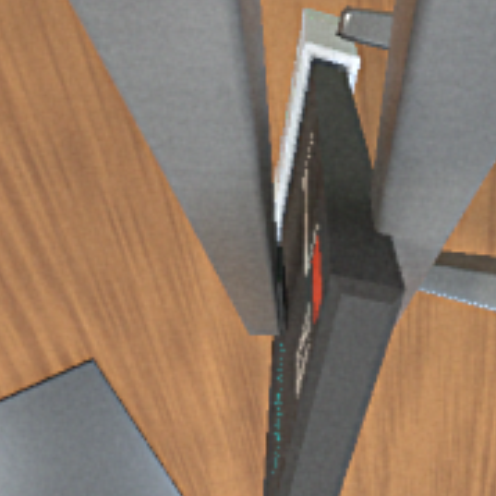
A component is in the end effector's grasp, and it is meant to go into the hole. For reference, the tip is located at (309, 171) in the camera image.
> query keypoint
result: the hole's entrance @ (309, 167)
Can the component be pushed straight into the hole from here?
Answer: Yes. It's lined up and straight, so push it straight in.

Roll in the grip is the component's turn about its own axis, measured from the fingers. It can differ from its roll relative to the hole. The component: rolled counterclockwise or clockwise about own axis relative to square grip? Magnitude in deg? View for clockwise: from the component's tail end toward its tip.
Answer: Clockwise, 11.1°
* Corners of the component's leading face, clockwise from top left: (317, 70), (340, 76), (302, 257), (282, 252)
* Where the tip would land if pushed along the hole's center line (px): (309, 168)
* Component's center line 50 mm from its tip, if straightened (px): (310, 242)
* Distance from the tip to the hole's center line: 0.2 mm
